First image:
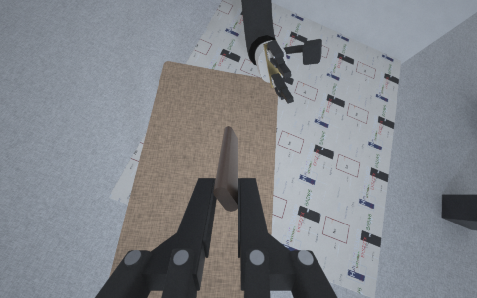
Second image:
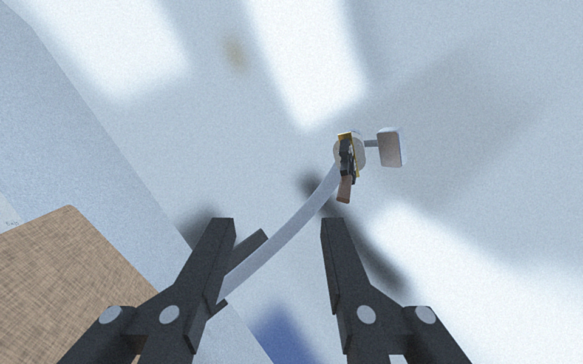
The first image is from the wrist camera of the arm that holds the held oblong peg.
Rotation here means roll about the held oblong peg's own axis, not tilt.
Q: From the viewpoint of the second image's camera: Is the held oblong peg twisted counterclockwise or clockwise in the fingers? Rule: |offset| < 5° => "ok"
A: clockwise
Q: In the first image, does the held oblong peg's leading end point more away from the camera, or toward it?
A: away
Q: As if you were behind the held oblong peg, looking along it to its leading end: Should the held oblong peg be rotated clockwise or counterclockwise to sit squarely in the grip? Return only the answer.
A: clockwise
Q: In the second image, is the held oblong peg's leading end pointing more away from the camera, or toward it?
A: toward
